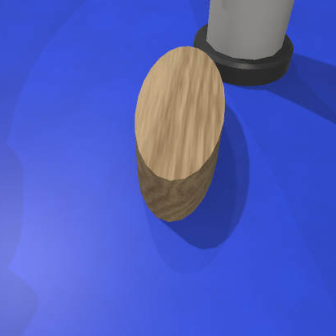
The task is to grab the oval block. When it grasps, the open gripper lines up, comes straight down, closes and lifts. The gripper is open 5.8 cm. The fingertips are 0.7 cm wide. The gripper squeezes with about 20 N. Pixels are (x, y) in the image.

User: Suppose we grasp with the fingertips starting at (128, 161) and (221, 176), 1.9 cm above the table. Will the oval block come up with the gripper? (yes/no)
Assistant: yes
